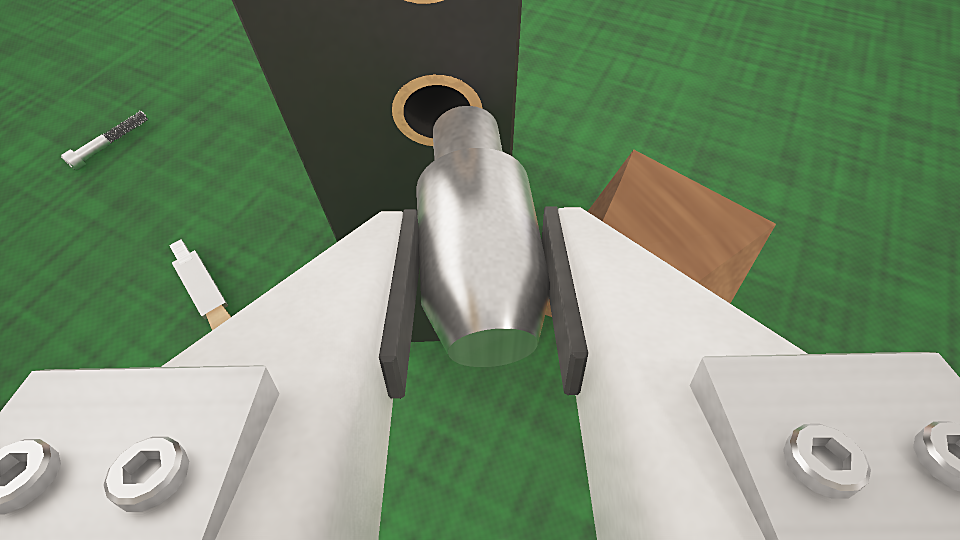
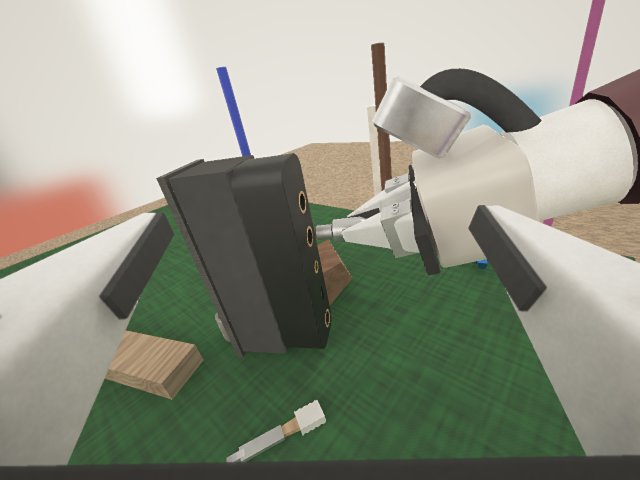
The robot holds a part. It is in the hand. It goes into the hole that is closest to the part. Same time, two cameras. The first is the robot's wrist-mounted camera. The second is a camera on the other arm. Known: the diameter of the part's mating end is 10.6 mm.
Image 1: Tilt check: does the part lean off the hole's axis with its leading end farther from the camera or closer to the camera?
farther
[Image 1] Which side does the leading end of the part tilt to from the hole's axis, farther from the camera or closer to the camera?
farther
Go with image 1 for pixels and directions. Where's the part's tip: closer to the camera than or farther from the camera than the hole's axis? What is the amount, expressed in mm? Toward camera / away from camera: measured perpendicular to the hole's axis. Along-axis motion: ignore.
0.2 mm closer
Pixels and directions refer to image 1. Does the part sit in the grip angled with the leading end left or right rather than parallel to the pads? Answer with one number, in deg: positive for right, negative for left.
-5
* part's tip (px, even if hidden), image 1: (464, 126)
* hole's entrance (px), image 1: (437, 113)
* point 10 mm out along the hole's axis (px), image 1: (438, 157)
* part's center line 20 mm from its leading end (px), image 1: (476, 221)
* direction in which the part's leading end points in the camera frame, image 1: [-0.10, -0.82, 0.56]
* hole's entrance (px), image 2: (309, 236)
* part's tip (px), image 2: (315, 233)
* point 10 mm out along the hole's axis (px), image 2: (323, 235)
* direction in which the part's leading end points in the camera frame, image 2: [-0.97, 0.10, 0.23]
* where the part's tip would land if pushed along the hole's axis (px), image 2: (311, 233)
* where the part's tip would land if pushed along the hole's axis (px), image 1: (464, 112)
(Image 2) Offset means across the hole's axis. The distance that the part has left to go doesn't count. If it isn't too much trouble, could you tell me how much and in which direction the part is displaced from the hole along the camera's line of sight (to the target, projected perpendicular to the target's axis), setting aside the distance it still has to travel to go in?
3.9 mm away from the camera
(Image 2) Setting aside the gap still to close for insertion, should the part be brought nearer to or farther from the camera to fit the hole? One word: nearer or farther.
nearer
